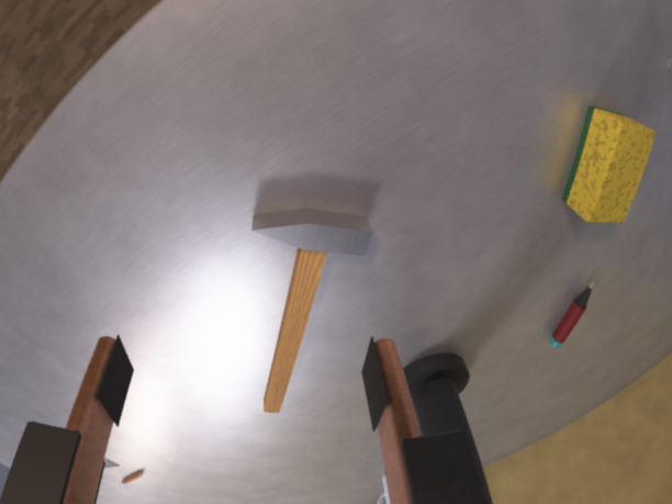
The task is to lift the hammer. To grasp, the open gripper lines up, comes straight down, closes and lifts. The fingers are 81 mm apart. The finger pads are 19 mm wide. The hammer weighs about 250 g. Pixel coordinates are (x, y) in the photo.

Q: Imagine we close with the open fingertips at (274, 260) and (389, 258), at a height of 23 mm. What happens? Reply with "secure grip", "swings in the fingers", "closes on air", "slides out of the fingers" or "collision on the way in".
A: closes on air
